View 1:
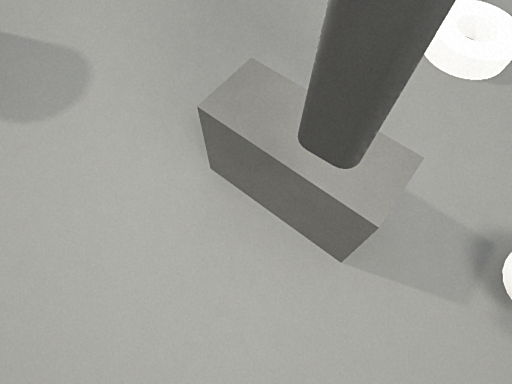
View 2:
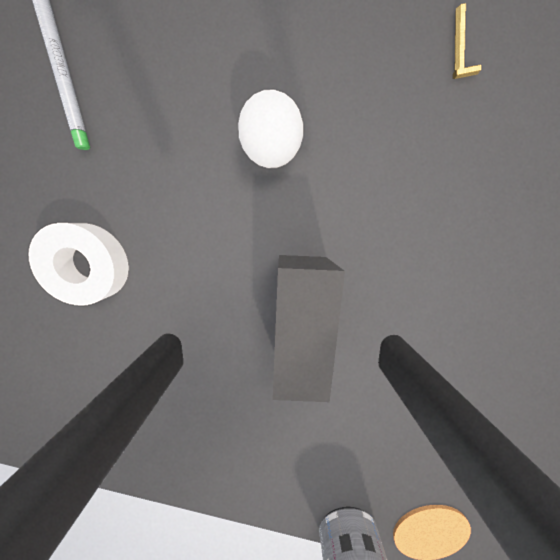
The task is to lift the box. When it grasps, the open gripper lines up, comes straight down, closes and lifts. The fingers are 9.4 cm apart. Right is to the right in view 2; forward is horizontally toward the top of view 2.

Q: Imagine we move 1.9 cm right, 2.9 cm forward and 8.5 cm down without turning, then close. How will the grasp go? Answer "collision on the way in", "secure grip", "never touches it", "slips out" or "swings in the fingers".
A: secure grip

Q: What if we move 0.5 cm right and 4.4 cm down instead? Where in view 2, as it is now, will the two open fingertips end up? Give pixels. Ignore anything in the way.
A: (218, 315) and (359, 316)

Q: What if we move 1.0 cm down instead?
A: (190, 341) and (371, 343)

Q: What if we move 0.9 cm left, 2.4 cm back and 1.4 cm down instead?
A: (181, 376) and (347, 377)

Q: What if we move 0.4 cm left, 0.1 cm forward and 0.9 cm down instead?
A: (183, 339) and (363, 340)

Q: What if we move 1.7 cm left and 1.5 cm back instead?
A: (152, 379) and (341, 380)

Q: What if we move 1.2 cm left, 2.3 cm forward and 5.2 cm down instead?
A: (194, 279) and (332, 280)

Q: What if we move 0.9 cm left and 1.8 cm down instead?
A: (181, 334) and (349, 335)
